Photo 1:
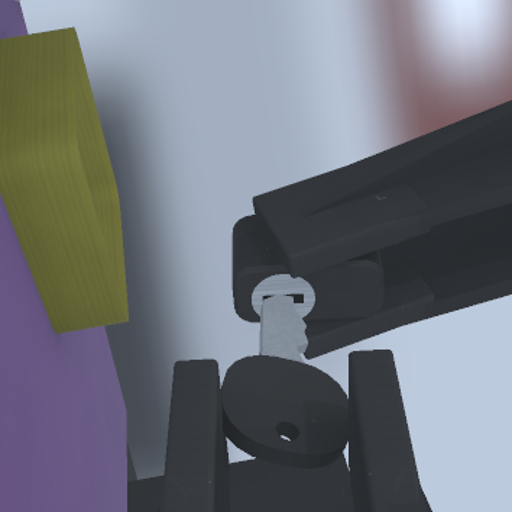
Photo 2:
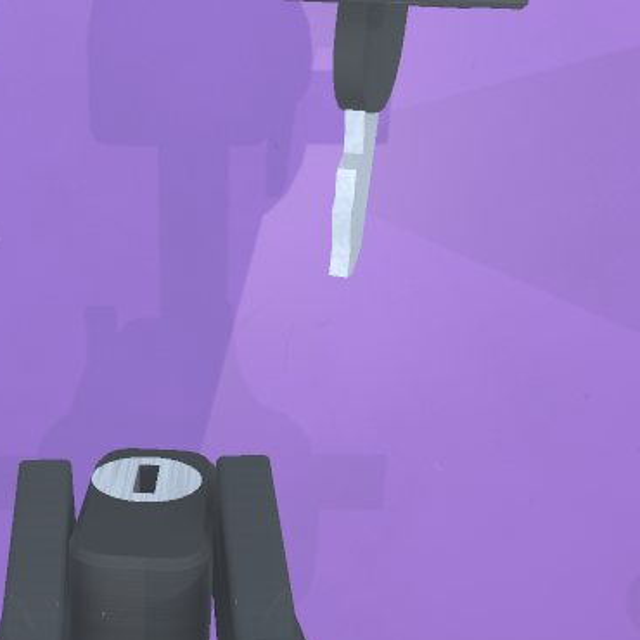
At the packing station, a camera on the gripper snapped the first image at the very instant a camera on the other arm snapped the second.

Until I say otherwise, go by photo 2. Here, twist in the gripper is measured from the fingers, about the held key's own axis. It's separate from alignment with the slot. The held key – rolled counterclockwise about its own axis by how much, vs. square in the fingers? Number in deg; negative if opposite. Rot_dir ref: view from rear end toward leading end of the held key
-18

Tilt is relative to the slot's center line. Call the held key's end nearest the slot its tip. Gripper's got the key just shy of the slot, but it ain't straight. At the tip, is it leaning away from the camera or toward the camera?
Toward

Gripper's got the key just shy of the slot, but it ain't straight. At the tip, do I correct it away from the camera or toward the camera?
Away

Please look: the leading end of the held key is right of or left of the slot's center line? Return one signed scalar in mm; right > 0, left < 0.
+23.7

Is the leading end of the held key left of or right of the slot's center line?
right

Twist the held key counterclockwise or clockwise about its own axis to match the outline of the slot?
counterclockwise

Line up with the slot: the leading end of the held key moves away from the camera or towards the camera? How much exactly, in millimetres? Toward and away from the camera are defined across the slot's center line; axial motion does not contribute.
0.0 mm

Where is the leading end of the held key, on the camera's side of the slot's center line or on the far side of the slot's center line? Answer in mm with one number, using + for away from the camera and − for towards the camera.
0.0
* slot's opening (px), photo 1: [283, 299]
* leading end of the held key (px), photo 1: [284, 300]
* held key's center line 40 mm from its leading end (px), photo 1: [285, 451]
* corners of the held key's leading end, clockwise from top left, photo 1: [279, 293], [293, 297], [289, 305], [276, 302]
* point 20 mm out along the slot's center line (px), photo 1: [287, 358]
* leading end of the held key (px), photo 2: [340, 274]
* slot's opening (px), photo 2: [146, 478]
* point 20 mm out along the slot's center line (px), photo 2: [148, 337]
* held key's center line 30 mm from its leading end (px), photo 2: [374, 16]
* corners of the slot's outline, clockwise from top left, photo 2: [139, 464], [160, 465], [154, 493], [132, 492]
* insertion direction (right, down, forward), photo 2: [0.01, 0.94, 0.35]
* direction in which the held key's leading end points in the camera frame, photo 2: [-0.05, 0.95, 0.32]
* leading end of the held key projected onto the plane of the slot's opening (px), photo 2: [324, 487]
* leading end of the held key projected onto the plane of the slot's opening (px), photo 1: [279, 215]

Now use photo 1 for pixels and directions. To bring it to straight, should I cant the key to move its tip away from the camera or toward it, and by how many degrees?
Tip toward the camera, 3°

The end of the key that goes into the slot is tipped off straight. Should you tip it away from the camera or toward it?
toward
